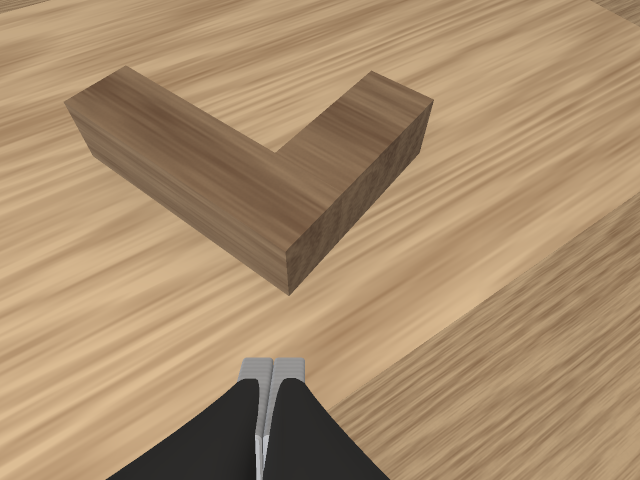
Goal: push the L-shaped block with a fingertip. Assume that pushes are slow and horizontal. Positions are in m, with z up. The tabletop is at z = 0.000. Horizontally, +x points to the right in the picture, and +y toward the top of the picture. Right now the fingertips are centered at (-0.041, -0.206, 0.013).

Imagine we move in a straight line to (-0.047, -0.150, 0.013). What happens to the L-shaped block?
It slides, and turns counterclockwise by about 5° (seen from above).

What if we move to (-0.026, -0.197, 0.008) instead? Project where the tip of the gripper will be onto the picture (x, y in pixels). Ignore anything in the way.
(327, 354)

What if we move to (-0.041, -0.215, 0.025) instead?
(269, 400)
